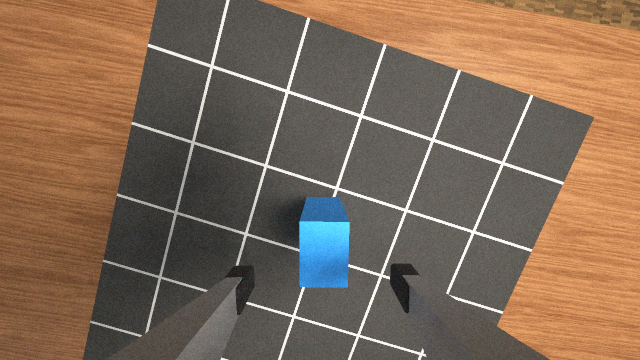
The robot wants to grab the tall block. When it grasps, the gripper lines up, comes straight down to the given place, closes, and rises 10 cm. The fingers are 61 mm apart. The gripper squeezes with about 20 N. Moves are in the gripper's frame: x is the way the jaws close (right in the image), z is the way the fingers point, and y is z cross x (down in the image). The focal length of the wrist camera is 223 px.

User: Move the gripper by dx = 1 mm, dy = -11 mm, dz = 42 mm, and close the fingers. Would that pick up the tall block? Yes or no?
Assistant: Yes
